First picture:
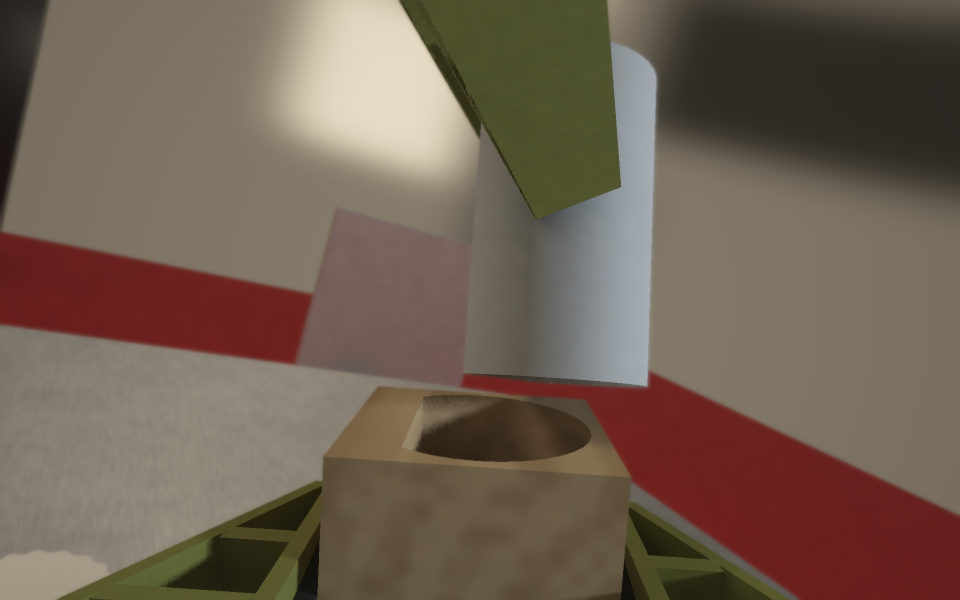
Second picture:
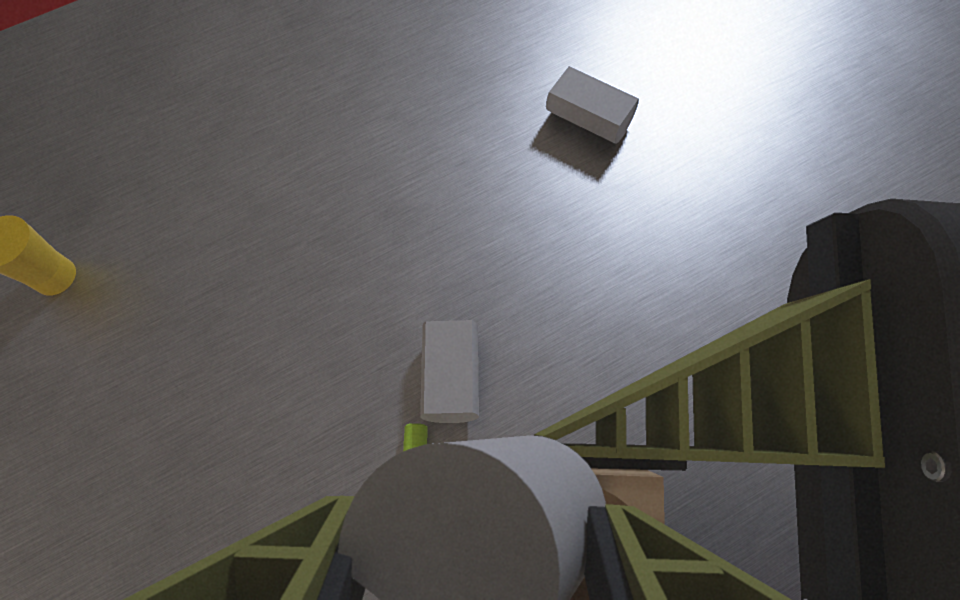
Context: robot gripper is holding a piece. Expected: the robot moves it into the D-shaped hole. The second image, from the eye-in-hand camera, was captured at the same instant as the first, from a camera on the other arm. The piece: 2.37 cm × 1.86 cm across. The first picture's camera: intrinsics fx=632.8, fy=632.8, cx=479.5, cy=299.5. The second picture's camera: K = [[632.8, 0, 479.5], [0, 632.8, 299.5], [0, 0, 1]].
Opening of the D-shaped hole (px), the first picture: (479, 422)
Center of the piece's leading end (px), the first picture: (549, 380)
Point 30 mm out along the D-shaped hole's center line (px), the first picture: (497, 154)
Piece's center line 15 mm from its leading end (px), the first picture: (555, 262)
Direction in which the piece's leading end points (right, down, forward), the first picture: [-0.07, 0.99, -0.15]
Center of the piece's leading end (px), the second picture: (531, 512)
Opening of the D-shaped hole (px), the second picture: (576, 564)
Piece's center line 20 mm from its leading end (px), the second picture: (495, 532)
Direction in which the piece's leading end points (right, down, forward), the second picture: [0.30, 0.18, 0.94]
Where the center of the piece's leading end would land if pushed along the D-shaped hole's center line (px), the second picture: (530, 508)
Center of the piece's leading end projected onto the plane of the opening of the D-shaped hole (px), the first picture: (546, 410)
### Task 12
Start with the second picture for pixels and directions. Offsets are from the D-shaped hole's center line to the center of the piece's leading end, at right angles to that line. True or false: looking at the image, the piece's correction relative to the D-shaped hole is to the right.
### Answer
True
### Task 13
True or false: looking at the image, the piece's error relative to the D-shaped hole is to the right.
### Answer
False
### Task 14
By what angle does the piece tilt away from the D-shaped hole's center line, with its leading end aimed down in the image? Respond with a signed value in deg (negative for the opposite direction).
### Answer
1
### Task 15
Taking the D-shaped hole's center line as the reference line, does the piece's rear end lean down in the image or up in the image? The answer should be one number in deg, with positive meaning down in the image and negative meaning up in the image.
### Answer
-1
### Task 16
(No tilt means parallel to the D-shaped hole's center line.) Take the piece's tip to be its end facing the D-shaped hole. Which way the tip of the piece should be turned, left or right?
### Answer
It should be turned to the left.
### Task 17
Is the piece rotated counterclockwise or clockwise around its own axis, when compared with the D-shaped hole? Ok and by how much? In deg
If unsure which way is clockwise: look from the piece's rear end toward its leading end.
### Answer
29° clockwise
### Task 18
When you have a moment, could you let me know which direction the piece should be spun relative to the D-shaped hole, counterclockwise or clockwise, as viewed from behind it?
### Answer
Counterclockwise
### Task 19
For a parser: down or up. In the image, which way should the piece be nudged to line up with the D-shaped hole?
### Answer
down
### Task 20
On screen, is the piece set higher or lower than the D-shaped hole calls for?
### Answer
higher
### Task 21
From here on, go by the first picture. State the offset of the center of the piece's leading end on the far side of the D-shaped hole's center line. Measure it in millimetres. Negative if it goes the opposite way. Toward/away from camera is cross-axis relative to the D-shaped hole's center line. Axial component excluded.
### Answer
8
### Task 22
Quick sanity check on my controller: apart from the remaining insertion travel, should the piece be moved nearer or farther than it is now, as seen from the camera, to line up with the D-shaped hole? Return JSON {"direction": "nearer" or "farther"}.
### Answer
{"direction": "nearer"}
